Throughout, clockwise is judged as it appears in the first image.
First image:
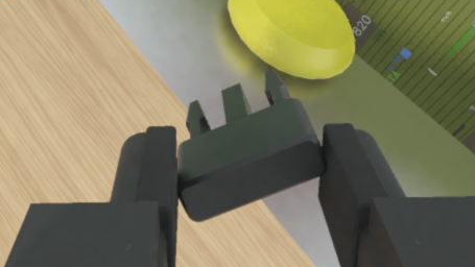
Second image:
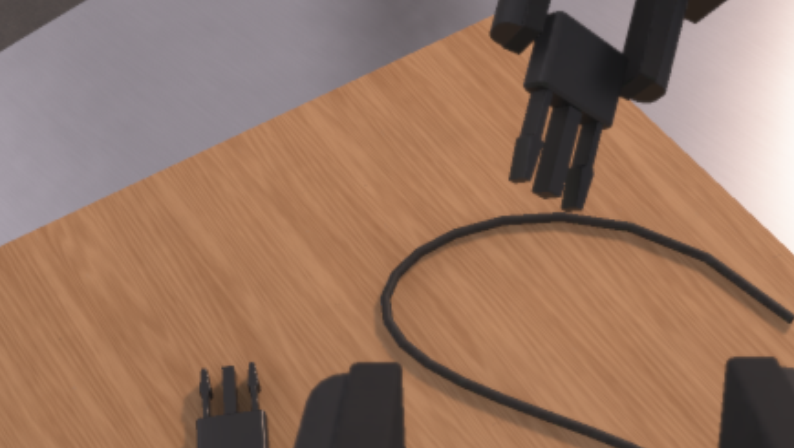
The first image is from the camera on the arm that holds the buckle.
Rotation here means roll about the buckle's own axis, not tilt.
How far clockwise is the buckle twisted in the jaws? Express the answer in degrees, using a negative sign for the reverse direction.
-23
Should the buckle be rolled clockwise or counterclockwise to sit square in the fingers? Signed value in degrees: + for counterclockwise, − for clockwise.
-23
